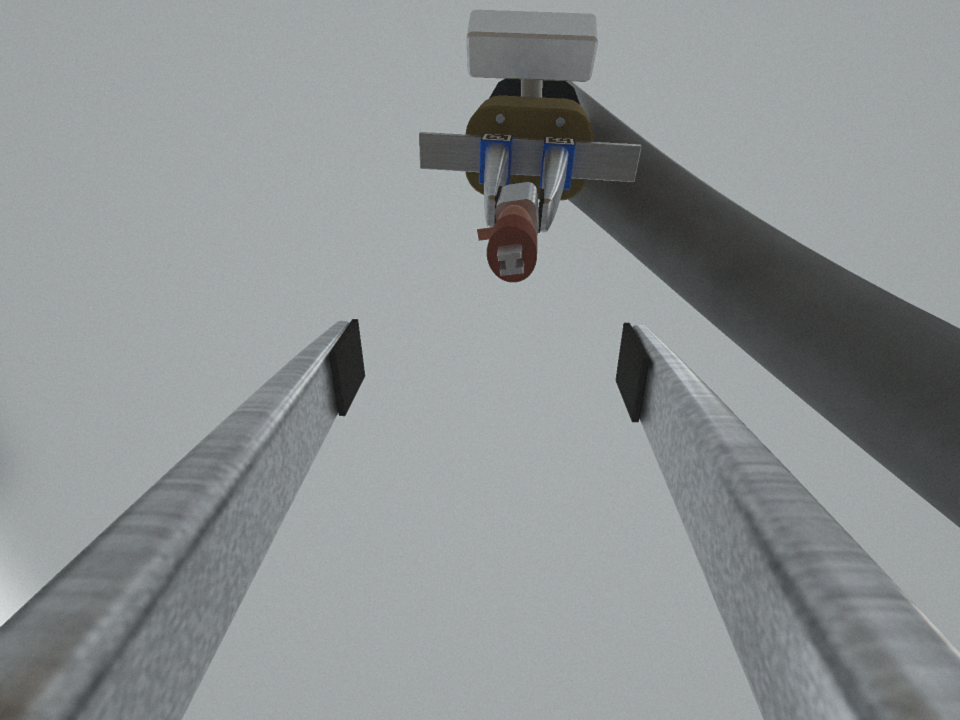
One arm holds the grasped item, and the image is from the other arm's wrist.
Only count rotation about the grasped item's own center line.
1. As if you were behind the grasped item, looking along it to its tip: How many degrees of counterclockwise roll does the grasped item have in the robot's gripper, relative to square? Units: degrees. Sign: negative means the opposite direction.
-11.9
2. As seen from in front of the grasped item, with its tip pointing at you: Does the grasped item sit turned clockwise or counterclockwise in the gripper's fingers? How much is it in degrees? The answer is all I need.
Counterclockwise, 11.9 degrees
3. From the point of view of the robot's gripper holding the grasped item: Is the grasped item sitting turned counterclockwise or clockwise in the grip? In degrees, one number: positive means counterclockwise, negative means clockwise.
-11.9
